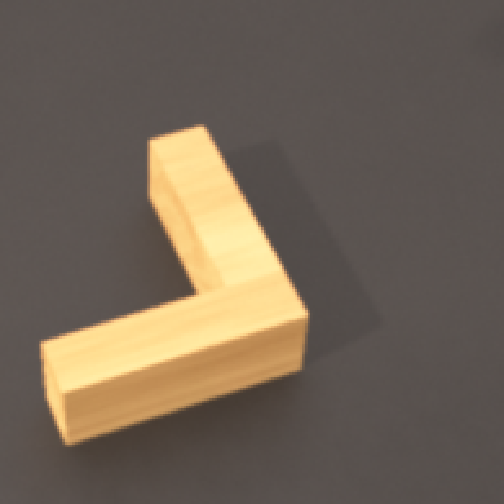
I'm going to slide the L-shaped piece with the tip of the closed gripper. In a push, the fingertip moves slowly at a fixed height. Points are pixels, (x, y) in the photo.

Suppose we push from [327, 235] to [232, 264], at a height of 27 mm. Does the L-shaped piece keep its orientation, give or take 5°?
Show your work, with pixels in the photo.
In the photo, it goes mostly left.
The center of mass is at [193, 297]. Projected to the push's height, it's at [193, 277].
The push's line passes through the center of mass.
Pushing left, through the center of mass, slides it with almost no turn.
Answer: Yes.
